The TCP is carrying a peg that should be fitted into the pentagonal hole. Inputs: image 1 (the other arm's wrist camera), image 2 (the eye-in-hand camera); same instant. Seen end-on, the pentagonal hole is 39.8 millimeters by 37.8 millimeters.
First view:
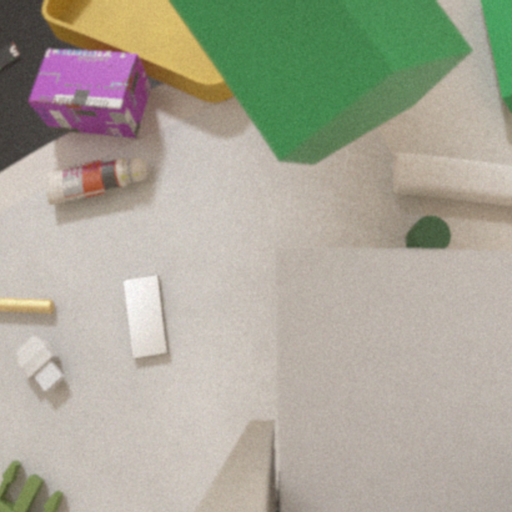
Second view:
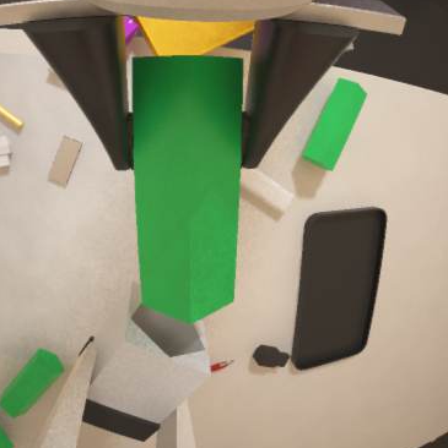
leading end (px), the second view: (187, 295)
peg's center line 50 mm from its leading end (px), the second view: (186, 183)
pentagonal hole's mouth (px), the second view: (168, 326)

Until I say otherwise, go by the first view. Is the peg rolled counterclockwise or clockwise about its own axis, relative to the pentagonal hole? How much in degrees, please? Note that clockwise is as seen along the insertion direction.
0 degrees

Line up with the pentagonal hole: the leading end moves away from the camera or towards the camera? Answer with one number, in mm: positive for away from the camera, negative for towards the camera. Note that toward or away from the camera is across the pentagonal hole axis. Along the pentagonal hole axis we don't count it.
6.6

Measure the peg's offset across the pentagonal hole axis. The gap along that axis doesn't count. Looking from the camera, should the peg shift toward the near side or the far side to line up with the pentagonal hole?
Far side
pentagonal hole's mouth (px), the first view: (399, 251)
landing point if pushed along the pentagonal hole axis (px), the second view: (159, 330)
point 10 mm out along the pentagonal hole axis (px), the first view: (399, 195)
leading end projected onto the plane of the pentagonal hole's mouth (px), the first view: (376, 250)

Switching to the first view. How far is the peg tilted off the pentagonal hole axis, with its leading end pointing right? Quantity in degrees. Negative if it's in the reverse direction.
32

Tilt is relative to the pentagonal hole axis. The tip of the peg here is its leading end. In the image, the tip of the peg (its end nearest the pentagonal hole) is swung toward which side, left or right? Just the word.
right
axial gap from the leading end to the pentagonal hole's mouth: 23.7 mm
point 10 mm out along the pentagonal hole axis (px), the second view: (180, 312)
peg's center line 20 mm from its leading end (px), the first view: (310, 21)
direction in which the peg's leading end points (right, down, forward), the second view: [-0.01, 0.97, 0.24]
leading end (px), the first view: (375, 111)

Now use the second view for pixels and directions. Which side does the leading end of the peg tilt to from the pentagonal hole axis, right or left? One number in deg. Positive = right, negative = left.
30
